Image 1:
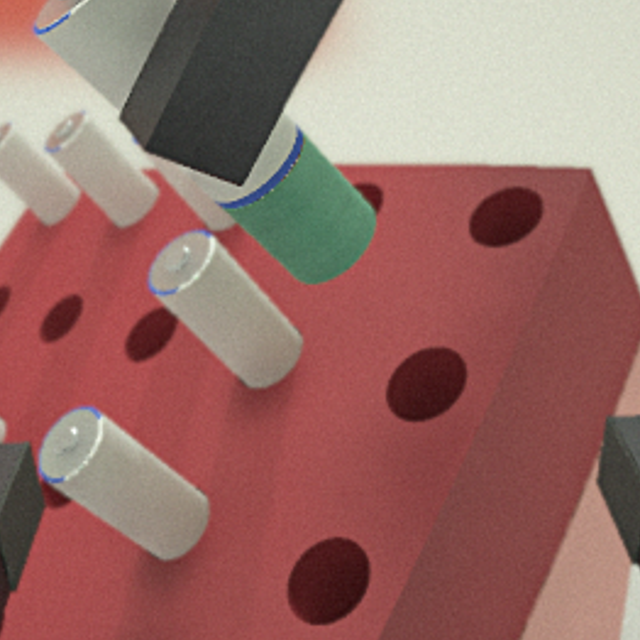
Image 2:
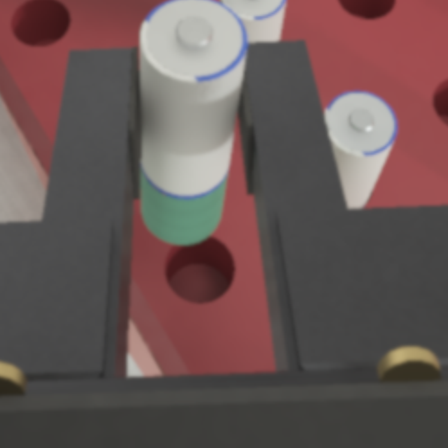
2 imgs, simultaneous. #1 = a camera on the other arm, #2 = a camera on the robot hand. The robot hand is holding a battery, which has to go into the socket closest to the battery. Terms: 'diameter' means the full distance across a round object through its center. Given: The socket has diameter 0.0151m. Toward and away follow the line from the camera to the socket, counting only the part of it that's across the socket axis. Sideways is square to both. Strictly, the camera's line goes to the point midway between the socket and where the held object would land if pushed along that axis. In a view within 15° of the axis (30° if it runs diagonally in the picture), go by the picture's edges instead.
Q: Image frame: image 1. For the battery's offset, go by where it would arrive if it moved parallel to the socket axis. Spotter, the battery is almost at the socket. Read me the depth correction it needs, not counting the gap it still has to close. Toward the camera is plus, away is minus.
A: -4 mm
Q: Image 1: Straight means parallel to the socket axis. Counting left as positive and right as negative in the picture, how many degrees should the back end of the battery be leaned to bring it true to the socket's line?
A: -5°
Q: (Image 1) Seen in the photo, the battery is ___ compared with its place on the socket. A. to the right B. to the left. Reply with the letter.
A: A
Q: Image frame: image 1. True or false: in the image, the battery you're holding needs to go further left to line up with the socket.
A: True
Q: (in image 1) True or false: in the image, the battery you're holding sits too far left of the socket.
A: False
